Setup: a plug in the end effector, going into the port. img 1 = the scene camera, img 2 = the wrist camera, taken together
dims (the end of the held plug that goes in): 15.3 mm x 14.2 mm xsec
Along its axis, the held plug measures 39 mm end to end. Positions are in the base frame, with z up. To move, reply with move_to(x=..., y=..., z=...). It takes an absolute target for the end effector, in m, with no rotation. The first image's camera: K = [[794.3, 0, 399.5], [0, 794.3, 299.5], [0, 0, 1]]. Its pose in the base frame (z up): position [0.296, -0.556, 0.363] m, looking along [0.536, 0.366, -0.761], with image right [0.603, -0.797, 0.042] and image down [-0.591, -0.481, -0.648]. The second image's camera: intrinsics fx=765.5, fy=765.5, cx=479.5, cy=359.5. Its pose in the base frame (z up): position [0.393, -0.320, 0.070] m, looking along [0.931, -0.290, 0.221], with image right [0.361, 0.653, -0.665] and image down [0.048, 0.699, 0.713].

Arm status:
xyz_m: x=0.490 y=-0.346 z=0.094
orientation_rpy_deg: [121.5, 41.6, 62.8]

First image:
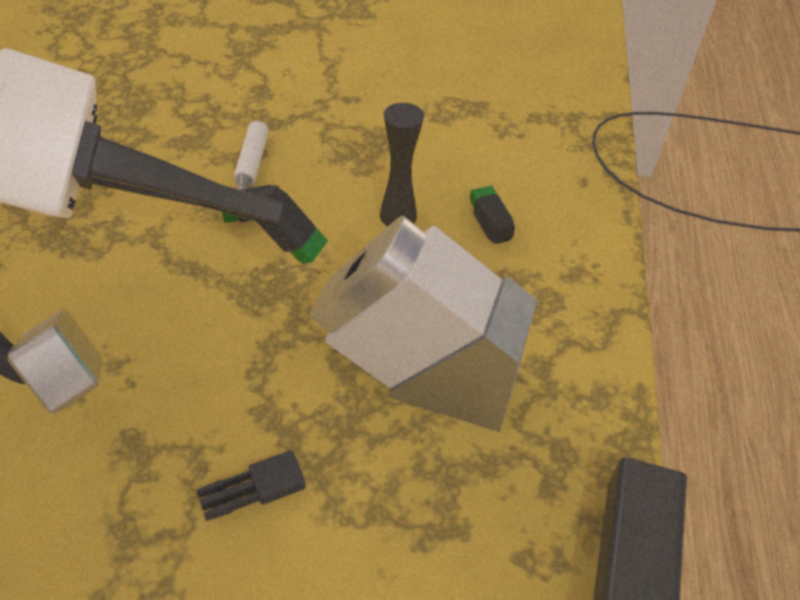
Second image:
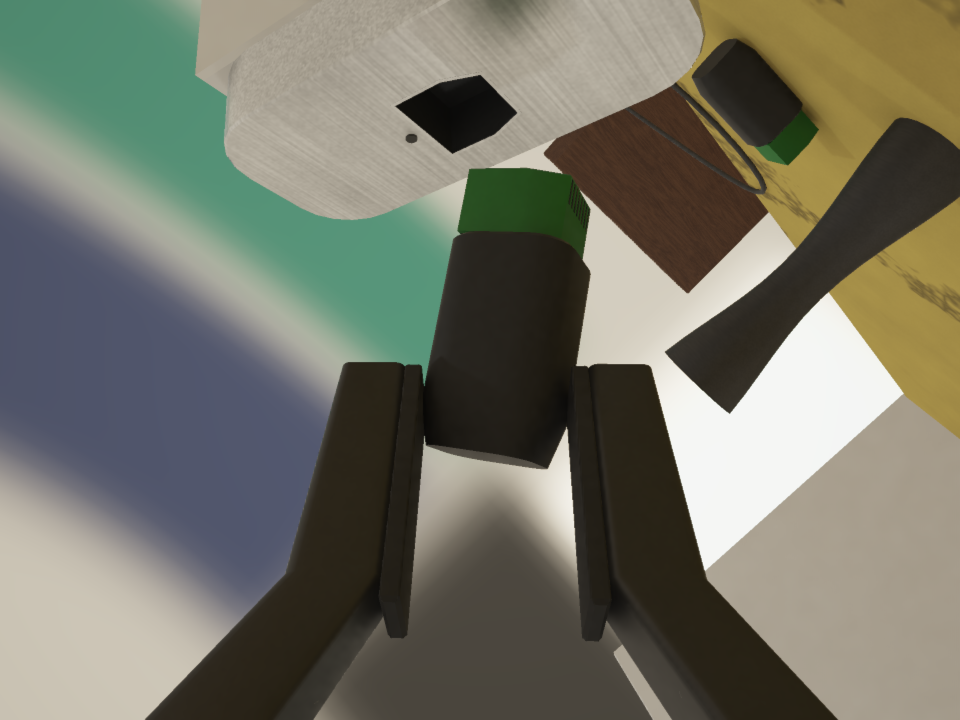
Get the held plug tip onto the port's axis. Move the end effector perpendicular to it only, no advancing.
move_to(x=0.492, y=-0.352, z=0.104)
